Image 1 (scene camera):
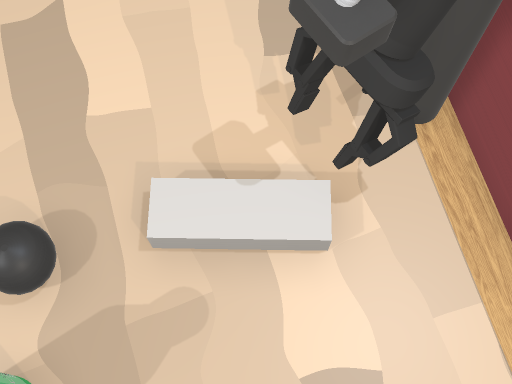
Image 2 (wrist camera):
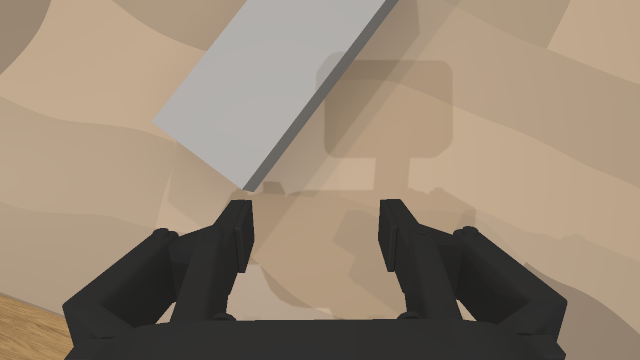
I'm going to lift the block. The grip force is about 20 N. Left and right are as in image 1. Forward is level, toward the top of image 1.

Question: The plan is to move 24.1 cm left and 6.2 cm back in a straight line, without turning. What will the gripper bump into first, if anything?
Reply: The ball
